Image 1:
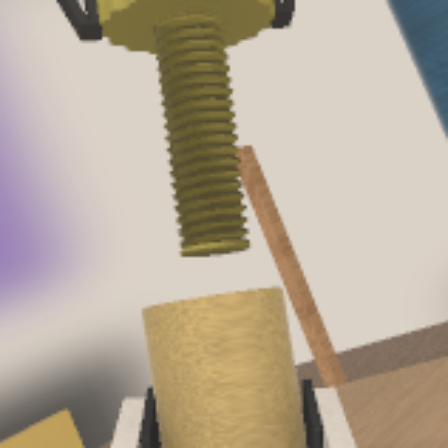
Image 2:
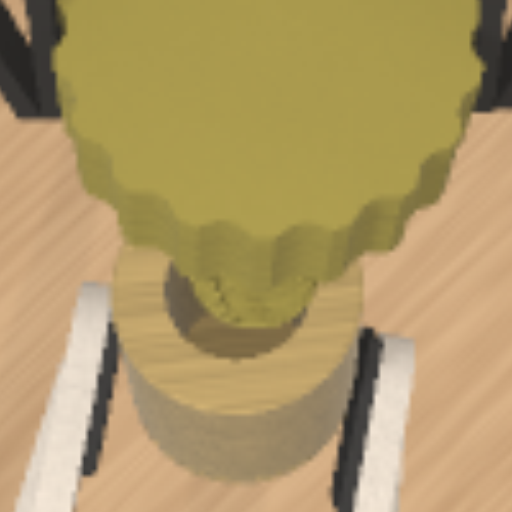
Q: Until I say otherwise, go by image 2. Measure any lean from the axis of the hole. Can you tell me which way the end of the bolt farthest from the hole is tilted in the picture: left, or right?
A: Right
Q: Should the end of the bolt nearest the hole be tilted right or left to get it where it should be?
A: right
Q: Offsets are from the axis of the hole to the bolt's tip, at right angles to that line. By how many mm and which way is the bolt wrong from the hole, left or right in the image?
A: 2 mm right
